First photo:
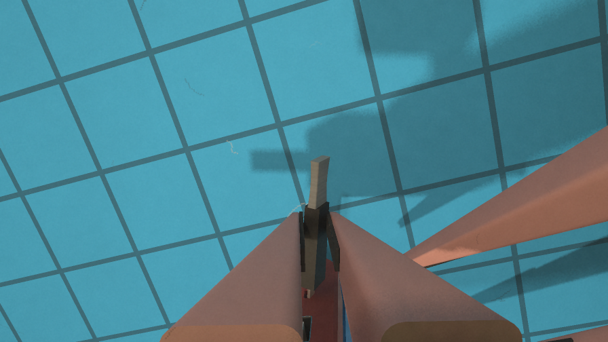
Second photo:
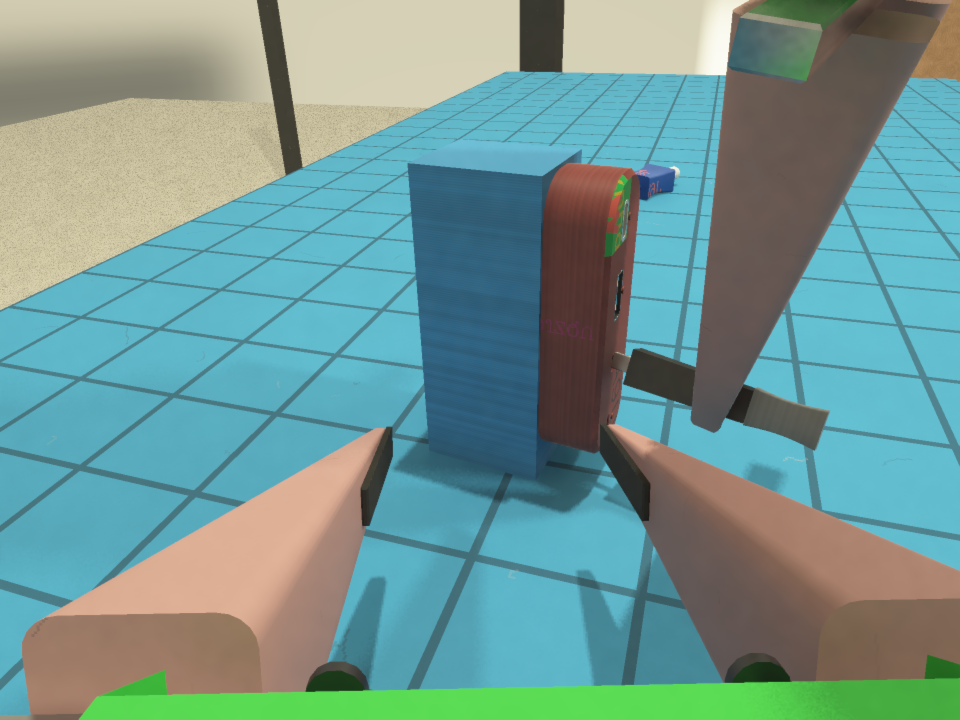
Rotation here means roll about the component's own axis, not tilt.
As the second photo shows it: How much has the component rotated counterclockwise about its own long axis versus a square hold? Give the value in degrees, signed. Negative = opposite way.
-28

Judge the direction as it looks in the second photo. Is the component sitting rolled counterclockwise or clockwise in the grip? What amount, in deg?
clockwise, 28°

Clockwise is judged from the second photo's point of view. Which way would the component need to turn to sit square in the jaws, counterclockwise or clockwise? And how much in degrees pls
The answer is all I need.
counterclockwise, 28°

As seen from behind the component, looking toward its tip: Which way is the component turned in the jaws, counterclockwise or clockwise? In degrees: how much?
clockwise, 28°
